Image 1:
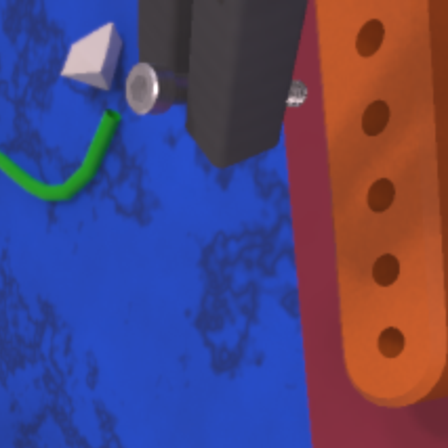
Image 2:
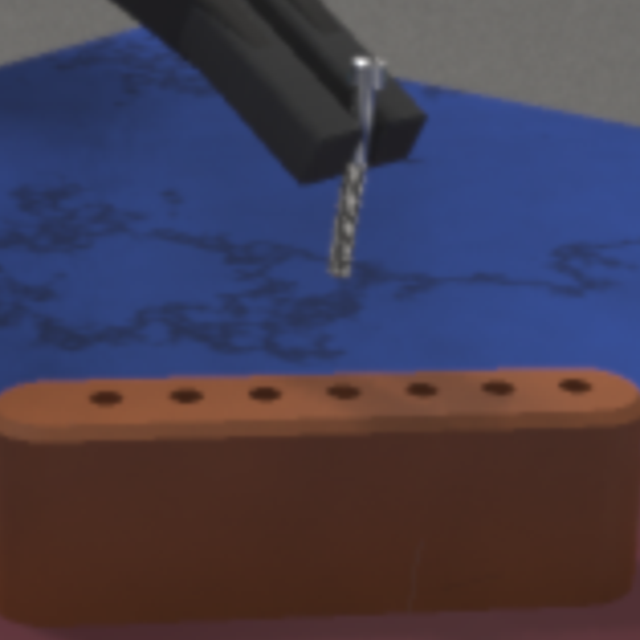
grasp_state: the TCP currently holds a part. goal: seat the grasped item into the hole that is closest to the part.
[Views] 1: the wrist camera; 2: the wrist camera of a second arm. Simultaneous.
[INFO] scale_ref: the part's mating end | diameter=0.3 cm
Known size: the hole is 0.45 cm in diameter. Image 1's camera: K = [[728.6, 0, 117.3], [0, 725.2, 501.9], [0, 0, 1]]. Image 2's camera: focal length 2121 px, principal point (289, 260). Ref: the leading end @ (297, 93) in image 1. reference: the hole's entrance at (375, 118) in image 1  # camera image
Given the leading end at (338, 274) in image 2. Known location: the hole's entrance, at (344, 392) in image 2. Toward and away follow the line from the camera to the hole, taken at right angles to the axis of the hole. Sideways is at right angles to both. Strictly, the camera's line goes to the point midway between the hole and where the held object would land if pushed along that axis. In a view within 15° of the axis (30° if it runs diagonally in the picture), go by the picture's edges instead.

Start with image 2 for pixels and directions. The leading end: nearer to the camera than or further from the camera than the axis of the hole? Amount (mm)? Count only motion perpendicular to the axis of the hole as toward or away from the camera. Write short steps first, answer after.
Image 2: leading end at (338, 274), hole at (344, 392)
Image 1: leading end at (297, 93), hole at (375, 118)
Let g be the gap along the axis, d the offset away from image 2's camera, and s the offset to the right in image 2
s ≈ -1.3 mm
In image 2 it looks 14.8 mm out along the axis: 0.92 g + 0.39 d = 14.8
In image 1 it looks 10.0 mm out along the axis: 0.59 g - 0.77 d - 0.24 s = 10.0
Solving: g = 16.2 mm, d = -0.2 mm
Final answer: nearer, 0.2 mm
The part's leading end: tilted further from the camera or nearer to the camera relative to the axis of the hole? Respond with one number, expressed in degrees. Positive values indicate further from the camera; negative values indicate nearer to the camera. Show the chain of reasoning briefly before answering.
If it were straight, the part would be seen about 70° from end-on
It's seen about 75° from end-on
Its rear end leans 75 - 70 = 5° further from the camera, so its leading end points nearer to the camera
Final answer: -5
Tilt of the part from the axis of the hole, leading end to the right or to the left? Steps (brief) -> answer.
Leading end at (338, 274)
20 mm back along its center line: (361, 120)
If it were straight, that would be at (343, 121)
The difference has a component of 17.5 px to the right
At about 8.1 px/mm, that's 17.5 / 8.1 = 2.2 mm
Its rear end leans asin(2.2 / 20) = 6° that way, so its leading end points to the left
Final answer: left
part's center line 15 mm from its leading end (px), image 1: (219, 91)
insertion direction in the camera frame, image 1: [0.80, -0.20, 0.57]
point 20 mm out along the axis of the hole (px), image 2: (349, 245)
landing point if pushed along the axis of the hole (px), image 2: (334, 392)
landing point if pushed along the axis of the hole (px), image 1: (375, 108)
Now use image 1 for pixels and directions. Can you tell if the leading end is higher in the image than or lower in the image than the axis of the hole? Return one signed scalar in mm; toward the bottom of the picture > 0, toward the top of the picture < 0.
-1.2
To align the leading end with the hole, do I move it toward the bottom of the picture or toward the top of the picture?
down
